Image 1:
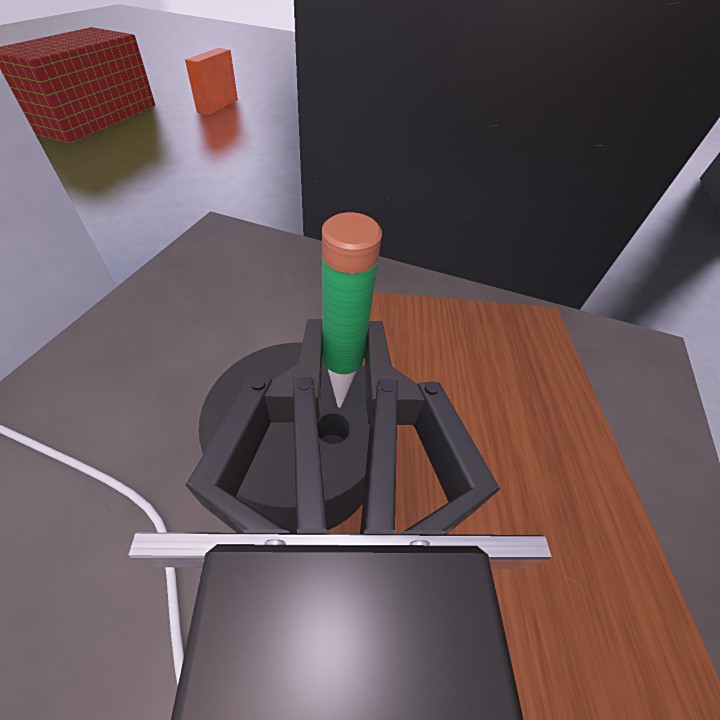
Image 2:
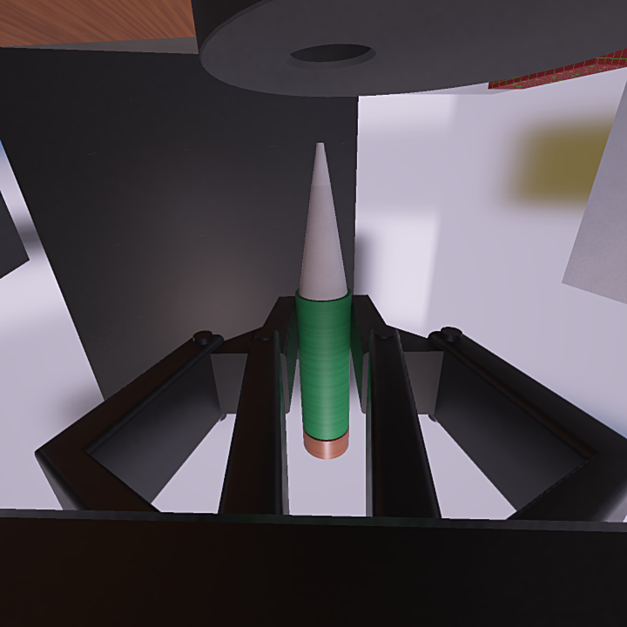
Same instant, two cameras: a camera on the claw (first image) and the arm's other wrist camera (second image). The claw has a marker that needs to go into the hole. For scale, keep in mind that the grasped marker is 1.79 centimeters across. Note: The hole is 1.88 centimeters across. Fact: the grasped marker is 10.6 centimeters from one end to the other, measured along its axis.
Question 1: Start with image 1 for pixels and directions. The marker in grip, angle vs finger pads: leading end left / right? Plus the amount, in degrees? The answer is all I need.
Right, 0.1°
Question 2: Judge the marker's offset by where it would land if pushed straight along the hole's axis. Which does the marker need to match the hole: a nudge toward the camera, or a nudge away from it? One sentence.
It needs a nudge toward the camera.
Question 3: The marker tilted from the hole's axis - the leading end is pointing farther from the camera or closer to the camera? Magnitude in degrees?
Farther, 2.7°
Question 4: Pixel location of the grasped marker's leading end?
[339, 405]
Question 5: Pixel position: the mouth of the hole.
[333, 426]
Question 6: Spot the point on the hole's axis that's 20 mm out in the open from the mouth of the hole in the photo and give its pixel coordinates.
[334, 407]
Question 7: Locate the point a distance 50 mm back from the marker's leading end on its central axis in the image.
[343, 345]
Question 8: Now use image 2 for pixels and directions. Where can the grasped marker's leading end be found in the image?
[320, 143]
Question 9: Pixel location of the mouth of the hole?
[330, 58]
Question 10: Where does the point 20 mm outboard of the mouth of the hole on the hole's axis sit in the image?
[330, 152]
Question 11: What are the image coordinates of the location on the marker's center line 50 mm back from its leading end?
[323, 314]
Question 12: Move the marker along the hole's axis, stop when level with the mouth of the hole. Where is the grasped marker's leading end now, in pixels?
[318, 61]
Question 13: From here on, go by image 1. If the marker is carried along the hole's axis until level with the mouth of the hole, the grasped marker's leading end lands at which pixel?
[338, 422]
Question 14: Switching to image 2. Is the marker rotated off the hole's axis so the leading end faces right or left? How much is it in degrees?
Left, 0.1°
